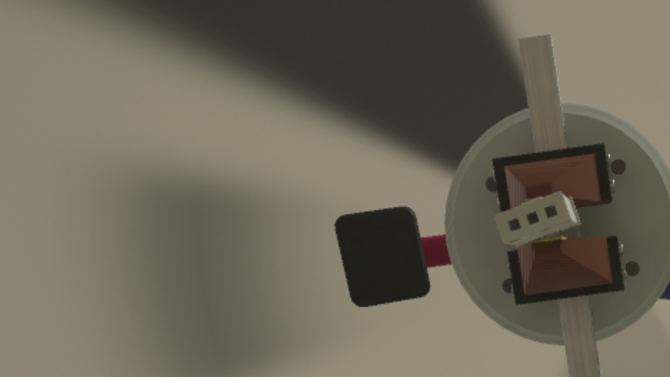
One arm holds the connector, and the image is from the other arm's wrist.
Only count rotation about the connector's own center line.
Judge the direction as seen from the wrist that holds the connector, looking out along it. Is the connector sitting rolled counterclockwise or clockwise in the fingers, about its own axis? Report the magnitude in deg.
Clockwise, 11.8°

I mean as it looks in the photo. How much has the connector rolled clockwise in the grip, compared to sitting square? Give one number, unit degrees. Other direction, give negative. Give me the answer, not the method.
-11.8

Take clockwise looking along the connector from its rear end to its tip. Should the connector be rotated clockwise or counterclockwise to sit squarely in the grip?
Counterclockwise
